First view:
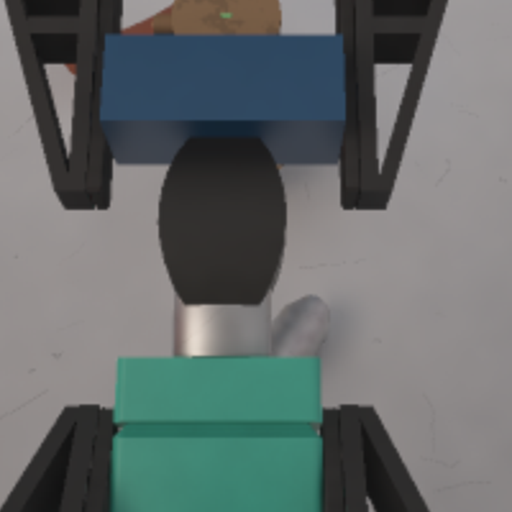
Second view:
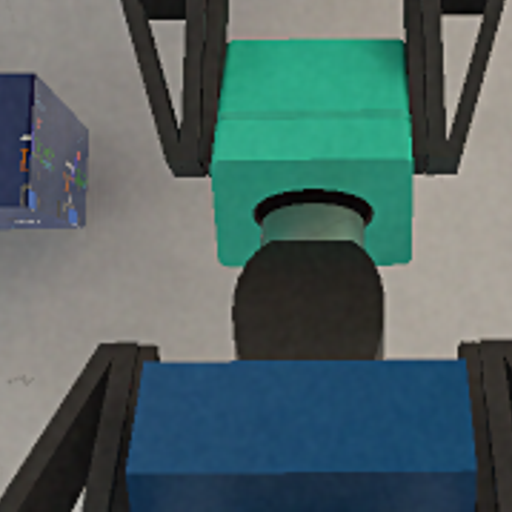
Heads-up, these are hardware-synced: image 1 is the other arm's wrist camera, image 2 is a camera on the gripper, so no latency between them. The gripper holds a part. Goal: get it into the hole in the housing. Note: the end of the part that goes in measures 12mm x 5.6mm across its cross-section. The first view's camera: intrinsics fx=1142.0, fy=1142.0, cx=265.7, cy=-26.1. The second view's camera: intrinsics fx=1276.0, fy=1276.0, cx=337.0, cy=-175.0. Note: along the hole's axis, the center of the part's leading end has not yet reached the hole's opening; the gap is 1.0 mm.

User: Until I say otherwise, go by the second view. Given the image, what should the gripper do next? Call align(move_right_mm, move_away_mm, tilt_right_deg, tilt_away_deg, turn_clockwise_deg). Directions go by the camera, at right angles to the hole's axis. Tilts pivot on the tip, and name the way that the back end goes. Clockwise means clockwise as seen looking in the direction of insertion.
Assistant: align(0.0, 0.0, 0, 0, 0)
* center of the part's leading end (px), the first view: (221, 359)
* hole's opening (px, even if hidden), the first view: (221, 367)
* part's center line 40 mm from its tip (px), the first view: (226, 51)
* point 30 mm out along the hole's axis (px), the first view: (225, 128)
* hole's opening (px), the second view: (313, 214)
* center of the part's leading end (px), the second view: (313, 220)
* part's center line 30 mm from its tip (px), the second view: (306, 452)
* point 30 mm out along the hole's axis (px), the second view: (306, 443)
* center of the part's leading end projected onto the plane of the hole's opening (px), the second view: (313, 214)
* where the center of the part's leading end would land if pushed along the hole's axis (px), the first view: (221, 367)
